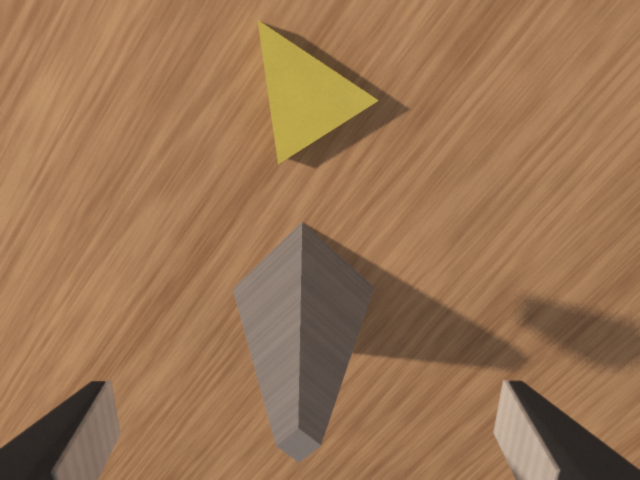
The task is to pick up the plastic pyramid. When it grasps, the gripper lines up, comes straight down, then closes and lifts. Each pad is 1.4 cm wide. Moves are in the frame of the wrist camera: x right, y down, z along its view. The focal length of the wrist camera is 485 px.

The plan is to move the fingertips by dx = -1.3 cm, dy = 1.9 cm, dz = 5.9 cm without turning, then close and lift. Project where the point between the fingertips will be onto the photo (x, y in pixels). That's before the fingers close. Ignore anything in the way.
(273, 402)

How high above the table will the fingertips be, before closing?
8.5 cm

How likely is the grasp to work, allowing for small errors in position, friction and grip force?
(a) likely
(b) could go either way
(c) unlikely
a
